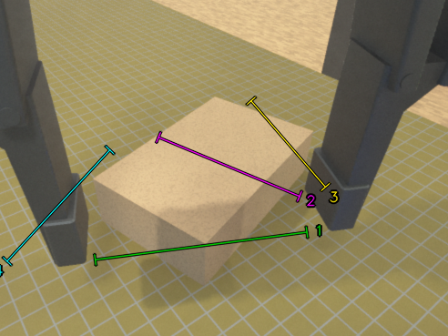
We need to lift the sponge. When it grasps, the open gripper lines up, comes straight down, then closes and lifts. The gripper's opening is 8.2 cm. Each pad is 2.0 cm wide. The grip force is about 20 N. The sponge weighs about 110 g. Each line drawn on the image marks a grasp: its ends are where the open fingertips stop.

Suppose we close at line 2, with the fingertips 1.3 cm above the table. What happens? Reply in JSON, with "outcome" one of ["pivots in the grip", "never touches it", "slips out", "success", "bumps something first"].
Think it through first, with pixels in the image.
Open fingertips: [158, 137] and [299, 196]
Way in: clear.
The fingers overlap it by 1.2 cm from their tips.
Width at the pads: 5.9 cm
Once gripped, the pads press on it head-on.
Weight: about 110 g
Center of mass: [210, 174], 1.0 cm horizontally from the middle of where it's gripped
The pads can hold that.
Answer: {"outcome": "success"}
